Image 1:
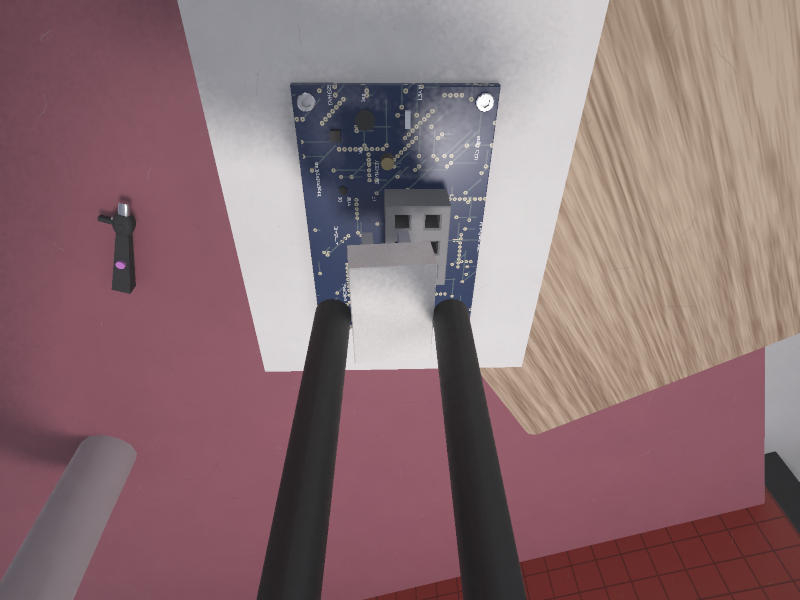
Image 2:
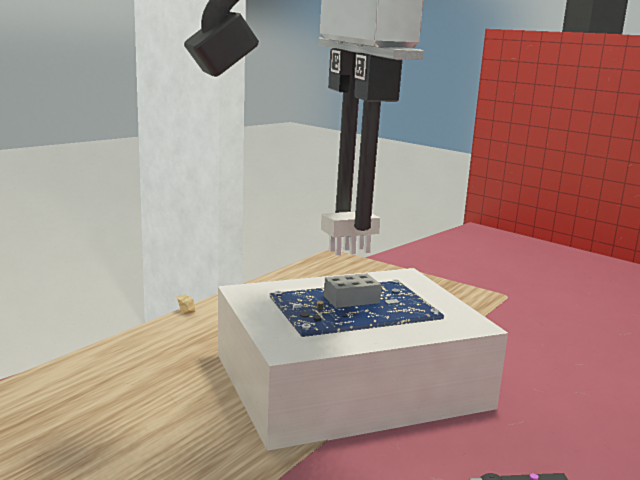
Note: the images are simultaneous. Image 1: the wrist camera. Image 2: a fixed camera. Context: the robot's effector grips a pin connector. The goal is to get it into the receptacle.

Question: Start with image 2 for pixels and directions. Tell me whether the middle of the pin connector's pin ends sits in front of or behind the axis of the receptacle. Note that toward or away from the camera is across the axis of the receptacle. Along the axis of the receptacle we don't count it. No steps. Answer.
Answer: in front
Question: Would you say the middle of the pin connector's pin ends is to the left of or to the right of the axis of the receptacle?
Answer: left
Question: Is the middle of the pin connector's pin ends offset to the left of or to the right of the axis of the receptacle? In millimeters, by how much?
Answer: 4 mm left
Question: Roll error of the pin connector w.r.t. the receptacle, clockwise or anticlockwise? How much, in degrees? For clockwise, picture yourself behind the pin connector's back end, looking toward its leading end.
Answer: 0°
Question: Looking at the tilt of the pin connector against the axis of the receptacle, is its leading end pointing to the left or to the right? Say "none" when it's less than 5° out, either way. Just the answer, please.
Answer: none
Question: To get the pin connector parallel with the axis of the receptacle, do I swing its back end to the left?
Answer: no
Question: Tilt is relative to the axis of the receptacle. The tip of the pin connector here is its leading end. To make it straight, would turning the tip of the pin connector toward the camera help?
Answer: No
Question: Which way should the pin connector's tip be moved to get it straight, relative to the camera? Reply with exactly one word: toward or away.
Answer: away
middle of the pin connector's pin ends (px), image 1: x=385, y=266
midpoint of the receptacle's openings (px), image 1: x=416, y=248
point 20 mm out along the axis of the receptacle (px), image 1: x=419, y=276
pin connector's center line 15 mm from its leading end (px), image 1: x=389, y=292
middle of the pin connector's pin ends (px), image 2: x=349, y=251
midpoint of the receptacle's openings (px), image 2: x=352, y=280
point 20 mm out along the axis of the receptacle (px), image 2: x=354, y=256
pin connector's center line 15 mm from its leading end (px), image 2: x=350, y=232
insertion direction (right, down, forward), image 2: [-0.05, 0.95, 0.30]
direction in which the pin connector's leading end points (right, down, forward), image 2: [-0.02, 0.97, 0.23]
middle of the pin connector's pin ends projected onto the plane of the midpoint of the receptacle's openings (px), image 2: x=347, y=287
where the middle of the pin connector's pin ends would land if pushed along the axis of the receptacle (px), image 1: x=384, y=226
